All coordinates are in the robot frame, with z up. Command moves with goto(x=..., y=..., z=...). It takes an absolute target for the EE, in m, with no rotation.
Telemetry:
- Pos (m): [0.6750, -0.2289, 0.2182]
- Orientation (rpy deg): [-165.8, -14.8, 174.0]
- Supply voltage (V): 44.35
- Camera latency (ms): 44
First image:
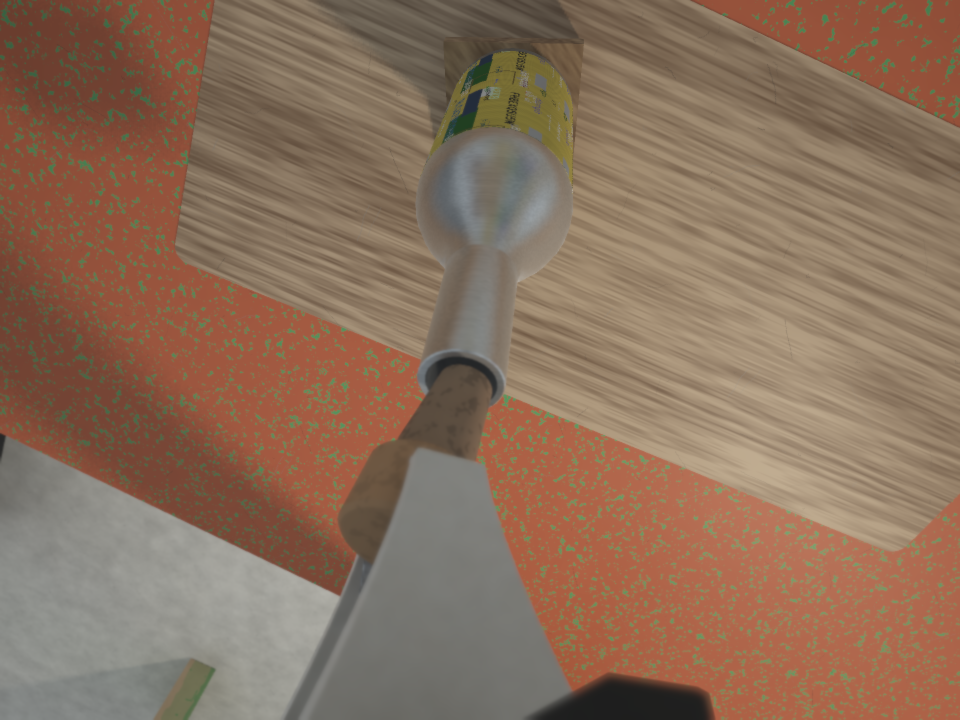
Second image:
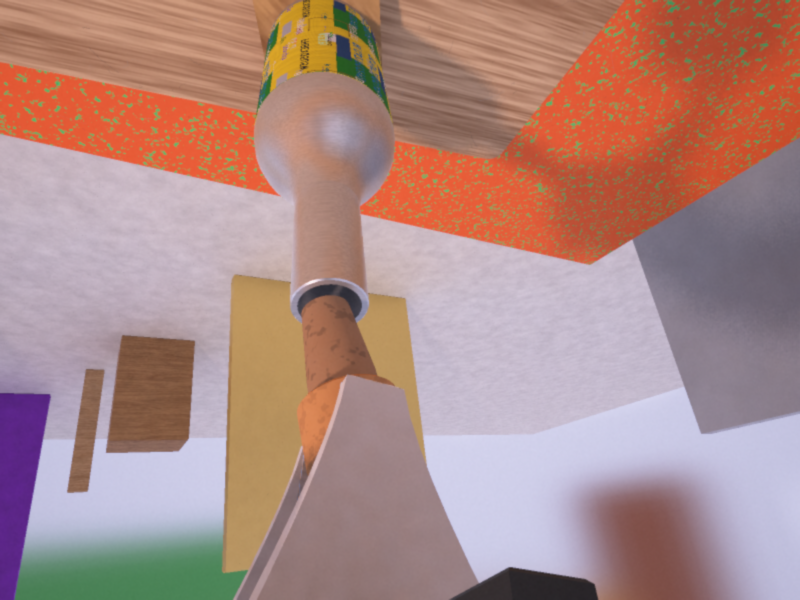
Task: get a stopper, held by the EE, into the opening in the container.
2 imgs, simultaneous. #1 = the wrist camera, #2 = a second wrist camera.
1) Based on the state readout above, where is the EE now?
[0.6750, -0.2289, 0.2182]
